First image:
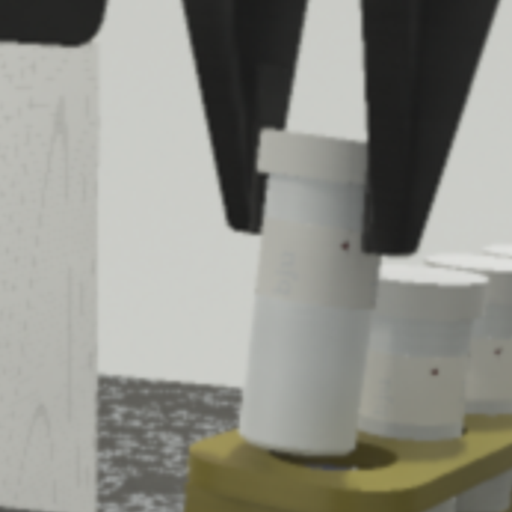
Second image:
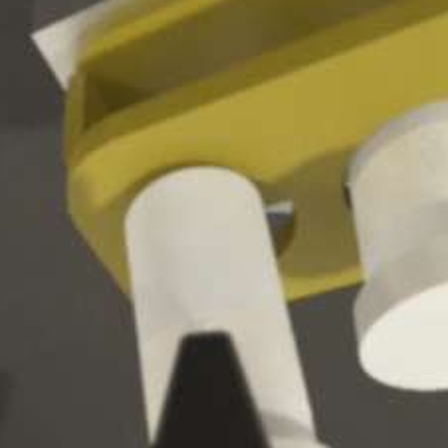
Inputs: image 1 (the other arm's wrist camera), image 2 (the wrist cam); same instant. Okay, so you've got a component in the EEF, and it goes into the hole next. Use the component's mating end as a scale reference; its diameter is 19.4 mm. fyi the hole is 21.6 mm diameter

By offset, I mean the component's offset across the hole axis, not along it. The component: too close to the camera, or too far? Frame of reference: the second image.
Too close
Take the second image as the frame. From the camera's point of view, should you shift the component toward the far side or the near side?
The far side
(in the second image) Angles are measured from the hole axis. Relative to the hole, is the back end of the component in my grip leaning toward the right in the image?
Yes
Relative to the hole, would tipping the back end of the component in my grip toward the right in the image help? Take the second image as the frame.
No
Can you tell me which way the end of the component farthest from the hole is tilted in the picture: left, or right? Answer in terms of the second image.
Right
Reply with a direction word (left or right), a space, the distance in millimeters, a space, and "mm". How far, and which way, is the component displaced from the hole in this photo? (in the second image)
left 4.1 mm
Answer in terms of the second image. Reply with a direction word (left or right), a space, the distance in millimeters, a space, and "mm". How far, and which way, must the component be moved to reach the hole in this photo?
right 4.1 mm
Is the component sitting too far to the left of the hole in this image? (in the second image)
Yes
